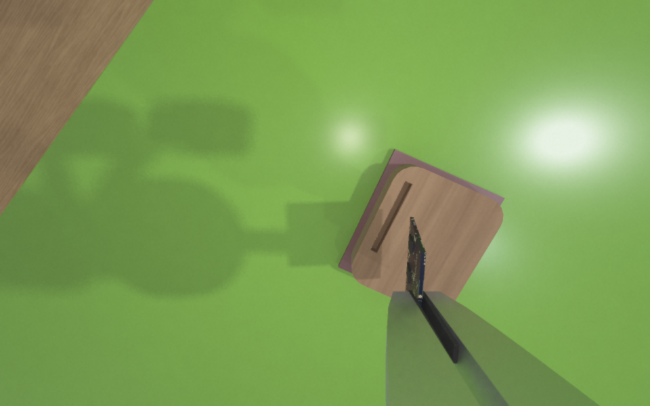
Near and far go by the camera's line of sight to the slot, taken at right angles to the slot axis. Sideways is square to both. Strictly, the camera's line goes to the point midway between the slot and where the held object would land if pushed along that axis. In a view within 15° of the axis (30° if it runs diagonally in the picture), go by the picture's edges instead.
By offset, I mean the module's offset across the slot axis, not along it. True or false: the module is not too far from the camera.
False
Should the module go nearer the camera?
Yes
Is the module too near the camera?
No
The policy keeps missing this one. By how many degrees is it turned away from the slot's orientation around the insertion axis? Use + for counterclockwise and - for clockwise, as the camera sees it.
23°
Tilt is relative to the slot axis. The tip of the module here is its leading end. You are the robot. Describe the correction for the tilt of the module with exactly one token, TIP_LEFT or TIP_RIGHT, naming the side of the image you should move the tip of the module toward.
TIP_LEFT
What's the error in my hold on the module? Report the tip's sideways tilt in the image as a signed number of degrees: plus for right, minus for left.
6°
